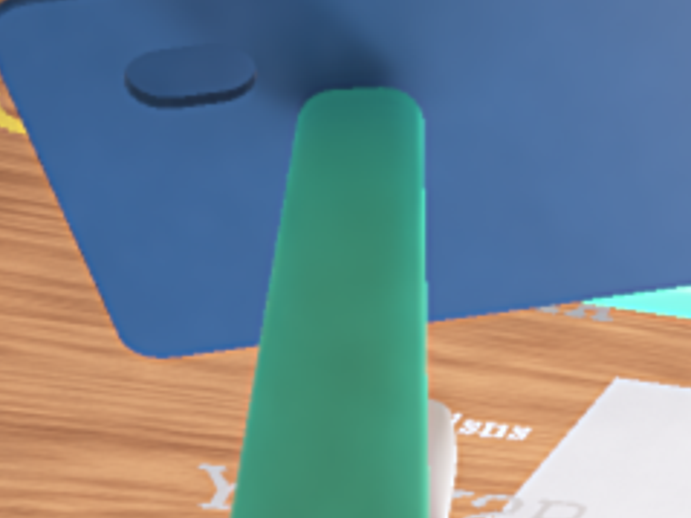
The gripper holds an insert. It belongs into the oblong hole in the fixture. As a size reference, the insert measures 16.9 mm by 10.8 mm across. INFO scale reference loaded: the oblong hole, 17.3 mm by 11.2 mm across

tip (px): (360,124)
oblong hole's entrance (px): (190,77)
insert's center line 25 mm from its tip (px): (352,224)
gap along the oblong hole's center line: 4 mm
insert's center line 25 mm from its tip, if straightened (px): (372,278)
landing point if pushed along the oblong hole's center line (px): (358,103)
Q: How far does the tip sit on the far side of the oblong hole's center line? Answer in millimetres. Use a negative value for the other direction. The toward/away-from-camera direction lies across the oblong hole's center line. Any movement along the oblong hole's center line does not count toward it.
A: 6
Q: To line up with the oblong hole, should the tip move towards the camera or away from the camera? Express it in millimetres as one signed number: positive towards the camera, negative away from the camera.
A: 6
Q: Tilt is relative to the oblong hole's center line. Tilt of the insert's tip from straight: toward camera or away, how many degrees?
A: Away, 19.9°
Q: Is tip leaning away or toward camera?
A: away
